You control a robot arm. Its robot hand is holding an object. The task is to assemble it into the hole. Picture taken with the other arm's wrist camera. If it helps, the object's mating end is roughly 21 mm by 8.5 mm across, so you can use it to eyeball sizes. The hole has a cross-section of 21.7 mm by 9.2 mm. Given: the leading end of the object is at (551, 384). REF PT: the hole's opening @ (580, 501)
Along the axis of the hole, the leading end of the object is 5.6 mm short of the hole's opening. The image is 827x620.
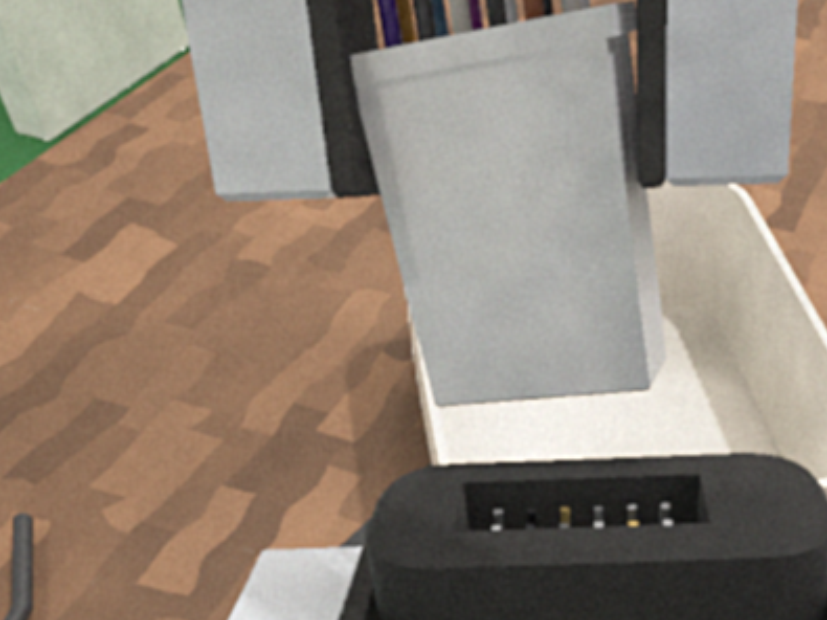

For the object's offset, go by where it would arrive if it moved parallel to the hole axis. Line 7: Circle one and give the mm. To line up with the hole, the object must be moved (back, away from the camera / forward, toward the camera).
Forward, toward the camera, 13 mm
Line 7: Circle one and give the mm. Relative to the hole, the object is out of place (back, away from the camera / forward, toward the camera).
Back, away from the camera, 13 mm
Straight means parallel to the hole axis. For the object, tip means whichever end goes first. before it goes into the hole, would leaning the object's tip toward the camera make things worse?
yes
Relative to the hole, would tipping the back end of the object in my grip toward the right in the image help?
Yes
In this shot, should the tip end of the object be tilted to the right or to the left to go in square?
It should be tilted to the left.
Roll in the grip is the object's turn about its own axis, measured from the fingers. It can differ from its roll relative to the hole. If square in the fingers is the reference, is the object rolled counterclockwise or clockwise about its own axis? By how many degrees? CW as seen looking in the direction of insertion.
10.8° clockwise
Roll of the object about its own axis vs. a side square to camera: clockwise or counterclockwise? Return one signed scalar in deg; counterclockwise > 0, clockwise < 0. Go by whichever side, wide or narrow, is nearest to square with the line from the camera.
-18.6
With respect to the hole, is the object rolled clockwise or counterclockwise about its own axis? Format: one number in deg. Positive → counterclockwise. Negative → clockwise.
-13.5
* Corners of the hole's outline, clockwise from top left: (462, 482), (699, 474), (710, 523), (452, 531)
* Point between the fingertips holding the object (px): (506, 190)
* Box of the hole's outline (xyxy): [452, 474, 710, 531]
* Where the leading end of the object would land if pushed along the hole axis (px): (554, 439)
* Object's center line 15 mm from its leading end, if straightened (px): (541, 217)
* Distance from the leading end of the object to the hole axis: 14 mm
